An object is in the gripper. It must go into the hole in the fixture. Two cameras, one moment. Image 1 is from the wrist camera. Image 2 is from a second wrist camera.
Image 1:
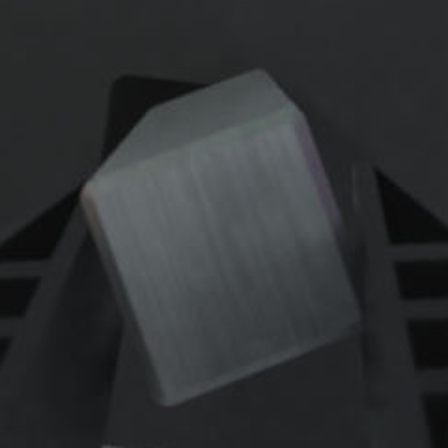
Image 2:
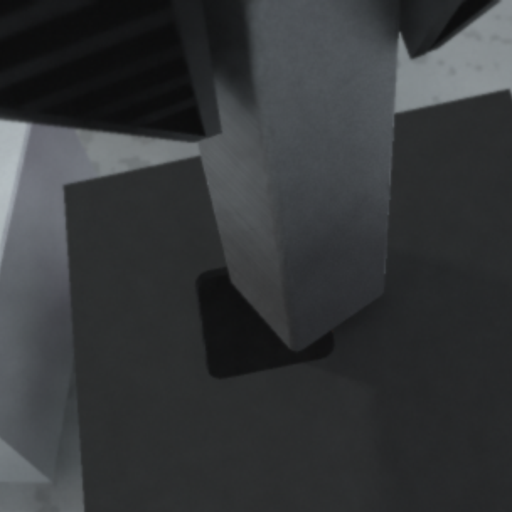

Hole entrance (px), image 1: [172, 151]
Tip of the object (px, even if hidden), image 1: [226, 147]
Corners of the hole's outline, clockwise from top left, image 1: [112, 72], [252, 90], [233, 231], [92, 213]
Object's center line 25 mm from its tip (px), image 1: [227, 174]
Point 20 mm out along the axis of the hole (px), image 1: [155, 172]
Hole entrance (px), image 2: [262, 313]
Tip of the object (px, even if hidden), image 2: [307, 287]
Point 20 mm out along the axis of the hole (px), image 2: [241, 241]
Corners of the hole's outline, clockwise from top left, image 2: [193, 273], [314, 248], [337, 355], [208, 382]
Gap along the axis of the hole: 1.8 mm
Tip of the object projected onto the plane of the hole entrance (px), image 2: [308, 293]
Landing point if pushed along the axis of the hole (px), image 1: [227, 145]
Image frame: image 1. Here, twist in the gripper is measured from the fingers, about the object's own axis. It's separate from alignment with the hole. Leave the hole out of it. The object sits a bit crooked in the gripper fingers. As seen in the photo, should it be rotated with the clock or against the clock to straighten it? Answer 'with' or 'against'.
with
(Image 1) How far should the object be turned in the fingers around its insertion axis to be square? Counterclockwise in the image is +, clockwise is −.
-17°
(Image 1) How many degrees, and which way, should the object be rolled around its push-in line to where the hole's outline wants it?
27° clockwise.
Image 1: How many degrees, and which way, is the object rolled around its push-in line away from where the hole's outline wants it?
27° counterclockwise.
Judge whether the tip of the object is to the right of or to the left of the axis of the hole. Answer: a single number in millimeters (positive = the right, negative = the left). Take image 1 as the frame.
8.1
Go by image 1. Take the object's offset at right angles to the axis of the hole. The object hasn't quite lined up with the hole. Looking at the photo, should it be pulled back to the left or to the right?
It should be pulled back to the left.
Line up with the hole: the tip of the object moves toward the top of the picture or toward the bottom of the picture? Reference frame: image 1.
Down
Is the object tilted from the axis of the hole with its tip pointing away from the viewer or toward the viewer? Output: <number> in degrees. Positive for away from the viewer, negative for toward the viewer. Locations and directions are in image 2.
0
